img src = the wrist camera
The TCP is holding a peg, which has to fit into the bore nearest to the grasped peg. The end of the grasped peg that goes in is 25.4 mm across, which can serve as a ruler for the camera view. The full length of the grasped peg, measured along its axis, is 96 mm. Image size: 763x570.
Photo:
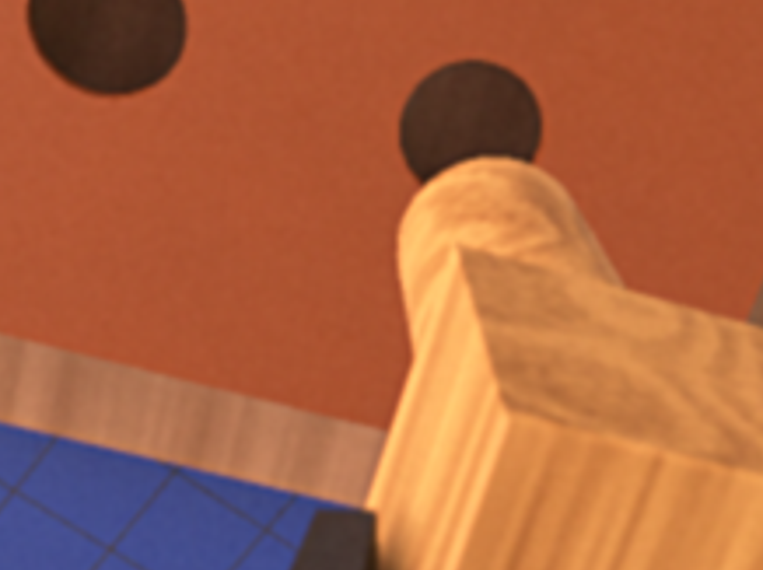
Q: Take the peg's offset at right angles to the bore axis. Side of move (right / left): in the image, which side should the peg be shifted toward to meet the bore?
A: Right
